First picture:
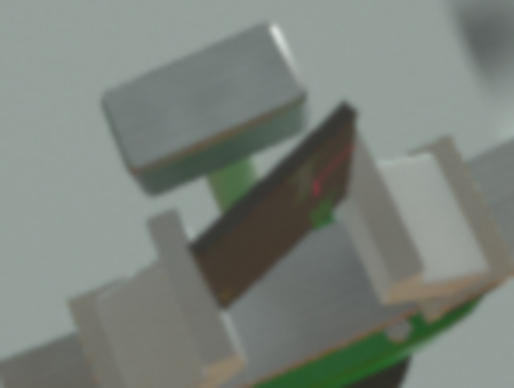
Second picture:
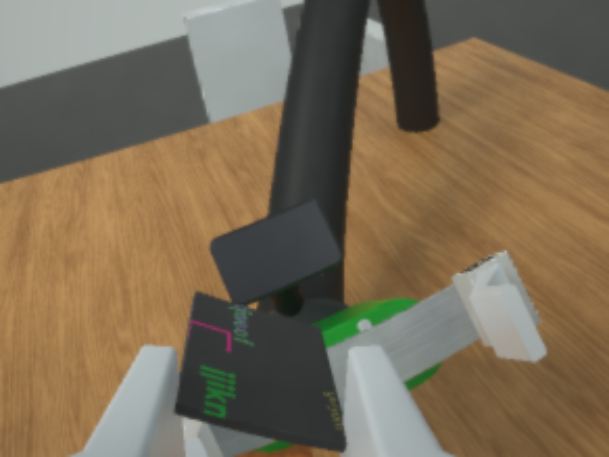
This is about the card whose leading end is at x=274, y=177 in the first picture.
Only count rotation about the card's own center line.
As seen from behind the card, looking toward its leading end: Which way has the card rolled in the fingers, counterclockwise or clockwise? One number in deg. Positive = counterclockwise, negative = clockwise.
-20

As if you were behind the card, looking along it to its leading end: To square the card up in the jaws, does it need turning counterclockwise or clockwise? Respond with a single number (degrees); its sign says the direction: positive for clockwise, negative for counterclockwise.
-20

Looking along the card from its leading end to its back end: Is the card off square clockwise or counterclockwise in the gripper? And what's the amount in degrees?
20 degrees counterclockwise

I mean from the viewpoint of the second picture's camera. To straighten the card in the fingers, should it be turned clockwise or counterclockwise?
counterclockwise

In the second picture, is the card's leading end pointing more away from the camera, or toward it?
away

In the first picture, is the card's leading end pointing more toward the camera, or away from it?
toward
